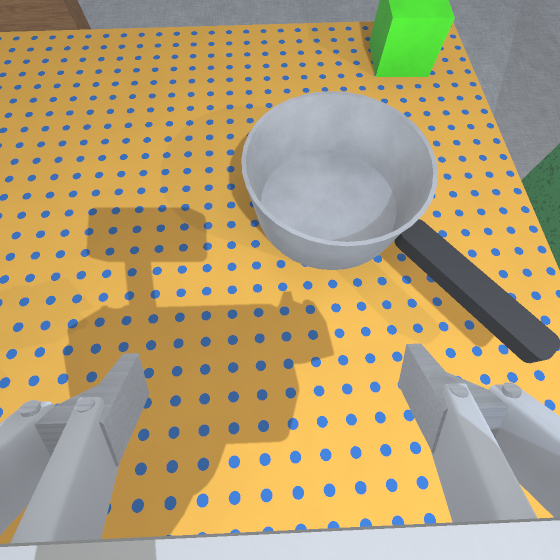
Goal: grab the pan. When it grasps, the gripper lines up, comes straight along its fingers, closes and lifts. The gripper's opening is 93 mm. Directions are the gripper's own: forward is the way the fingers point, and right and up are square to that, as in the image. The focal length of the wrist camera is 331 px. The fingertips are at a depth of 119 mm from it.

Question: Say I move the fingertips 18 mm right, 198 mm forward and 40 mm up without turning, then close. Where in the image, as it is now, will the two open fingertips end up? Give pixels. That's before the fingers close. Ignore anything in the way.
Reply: (234, 168) and (344, 165)

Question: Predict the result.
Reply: It swings in the fingers, since they grip too far from its center of mass.

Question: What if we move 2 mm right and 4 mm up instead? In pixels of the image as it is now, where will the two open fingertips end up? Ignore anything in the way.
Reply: (148, 366) and (409, 357)

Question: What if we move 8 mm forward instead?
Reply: (151, 358) and (394, 350)

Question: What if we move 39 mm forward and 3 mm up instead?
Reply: (170, 307) and (372, 301)

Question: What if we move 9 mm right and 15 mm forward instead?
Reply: (178, 346) and (409, 338)
